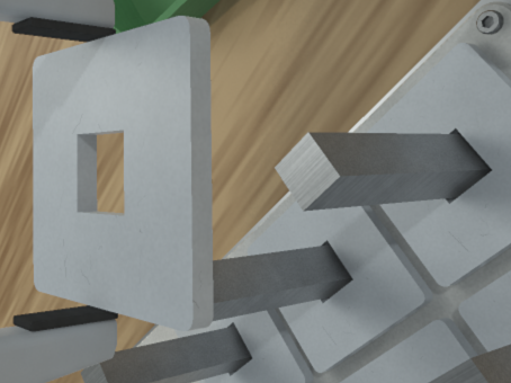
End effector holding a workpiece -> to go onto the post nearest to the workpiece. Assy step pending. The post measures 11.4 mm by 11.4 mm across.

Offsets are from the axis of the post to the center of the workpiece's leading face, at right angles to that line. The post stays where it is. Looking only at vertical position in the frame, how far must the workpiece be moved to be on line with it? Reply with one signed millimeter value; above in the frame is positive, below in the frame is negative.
-1 mm
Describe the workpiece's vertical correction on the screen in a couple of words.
Move it down
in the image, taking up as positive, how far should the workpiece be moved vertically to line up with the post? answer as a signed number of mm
-1 mm
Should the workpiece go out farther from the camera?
No
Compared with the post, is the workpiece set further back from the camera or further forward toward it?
Further back
